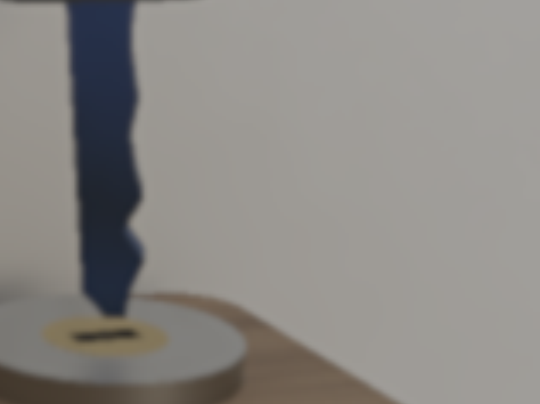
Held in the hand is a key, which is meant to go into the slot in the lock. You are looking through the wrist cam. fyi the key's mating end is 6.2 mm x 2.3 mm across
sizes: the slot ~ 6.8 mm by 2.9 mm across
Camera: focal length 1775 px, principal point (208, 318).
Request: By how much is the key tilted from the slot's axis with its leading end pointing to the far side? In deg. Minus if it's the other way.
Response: 18

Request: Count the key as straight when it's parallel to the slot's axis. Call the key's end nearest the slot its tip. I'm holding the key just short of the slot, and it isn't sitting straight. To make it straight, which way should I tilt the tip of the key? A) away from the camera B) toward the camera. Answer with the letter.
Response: B

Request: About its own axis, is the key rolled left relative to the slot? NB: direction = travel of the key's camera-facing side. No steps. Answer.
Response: yes

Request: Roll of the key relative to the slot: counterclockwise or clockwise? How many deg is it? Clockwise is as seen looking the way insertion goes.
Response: clockwise, 25°

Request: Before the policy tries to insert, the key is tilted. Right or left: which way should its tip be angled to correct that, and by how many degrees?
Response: Left, 5 degrees

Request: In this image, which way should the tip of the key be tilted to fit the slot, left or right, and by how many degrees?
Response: Left, 5 degrees

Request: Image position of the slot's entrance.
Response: (105, 335)

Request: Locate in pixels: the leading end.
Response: (115, 310)

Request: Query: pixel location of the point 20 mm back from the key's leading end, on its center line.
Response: (108, 123)

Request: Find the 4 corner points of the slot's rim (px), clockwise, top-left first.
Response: (66, 334), (130, 328), (143, 337), (78, 343)

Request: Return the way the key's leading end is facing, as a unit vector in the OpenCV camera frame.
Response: [0.00, 0.81, 0.58]

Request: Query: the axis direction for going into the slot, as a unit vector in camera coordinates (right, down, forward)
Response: [-0.07, 0.95, 0.30]

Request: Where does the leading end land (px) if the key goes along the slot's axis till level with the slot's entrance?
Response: (113, 341)
